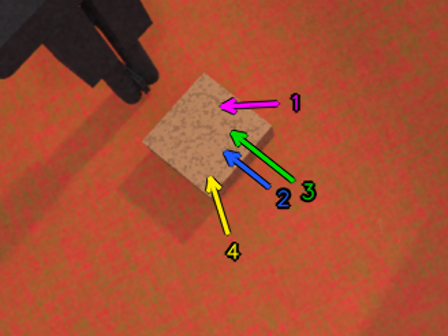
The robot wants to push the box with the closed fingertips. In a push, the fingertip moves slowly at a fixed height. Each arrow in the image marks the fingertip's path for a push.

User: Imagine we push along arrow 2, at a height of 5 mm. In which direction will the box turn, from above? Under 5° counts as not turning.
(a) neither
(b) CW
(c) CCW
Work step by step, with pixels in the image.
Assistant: The push goes from (268, 186) to (226, 153).
In the image, it goes mostly left.
The center of mass is at (209, 138).
The push's line passes through the center of mass.
Pushing left, through the center of mass, slides it with almost no turn.
Answer: a
